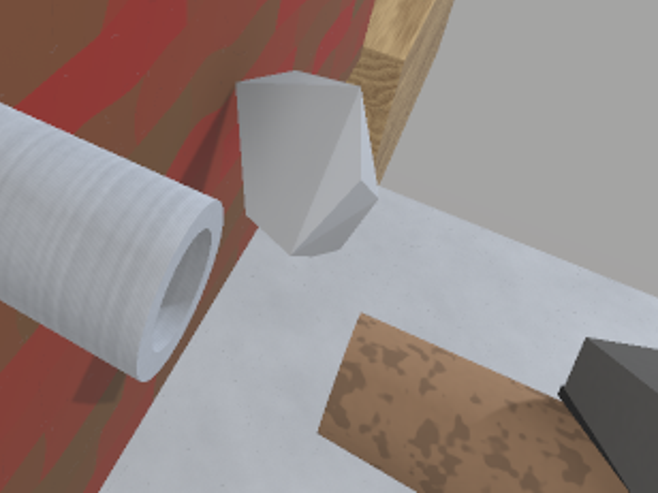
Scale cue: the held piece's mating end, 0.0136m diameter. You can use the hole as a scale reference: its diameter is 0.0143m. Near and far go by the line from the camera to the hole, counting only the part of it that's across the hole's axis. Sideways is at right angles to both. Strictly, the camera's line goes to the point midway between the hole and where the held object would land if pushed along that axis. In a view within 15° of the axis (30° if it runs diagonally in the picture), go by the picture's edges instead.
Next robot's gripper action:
It's lined up and straight, so slide it straight in.
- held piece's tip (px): (339, 371)
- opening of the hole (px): (183, 289)
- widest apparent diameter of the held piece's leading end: 128 px
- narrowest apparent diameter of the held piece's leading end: 3 px
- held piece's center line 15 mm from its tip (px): (495, 451)
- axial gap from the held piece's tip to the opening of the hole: 17.9 mm
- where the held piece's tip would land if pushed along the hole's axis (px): (183, 291)
